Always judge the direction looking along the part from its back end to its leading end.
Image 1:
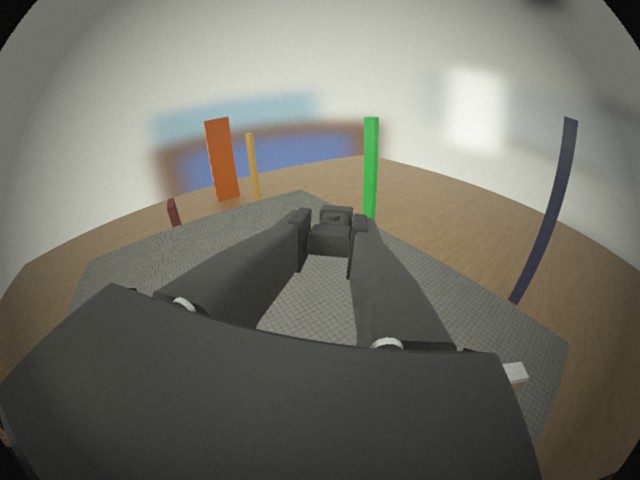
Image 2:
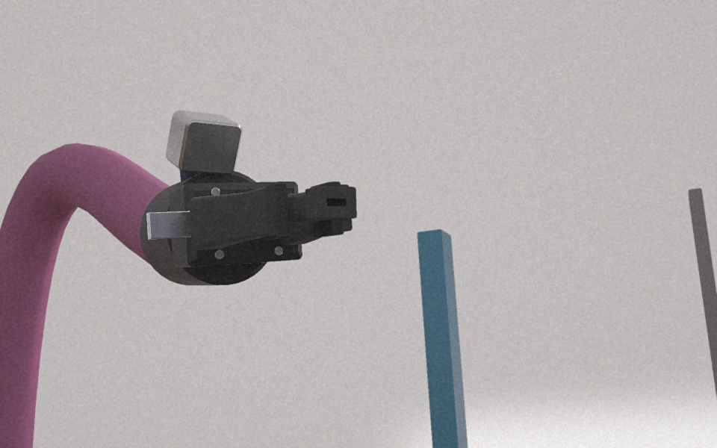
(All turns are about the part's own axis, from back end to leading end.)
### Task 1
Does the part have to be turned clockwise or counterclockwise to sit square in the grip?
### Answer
Clockwise
